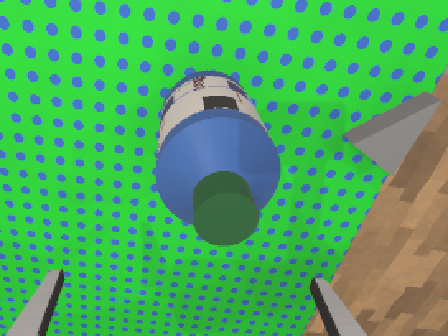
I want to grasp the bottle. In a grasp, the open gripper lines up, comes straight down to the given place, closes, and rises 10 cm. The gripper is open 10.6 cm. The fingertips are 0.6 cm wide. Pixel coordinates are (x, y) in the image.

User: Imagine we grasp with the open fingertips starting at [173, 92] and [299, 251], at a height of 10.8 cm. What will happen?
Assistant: It slips out of the fingers as they lift.
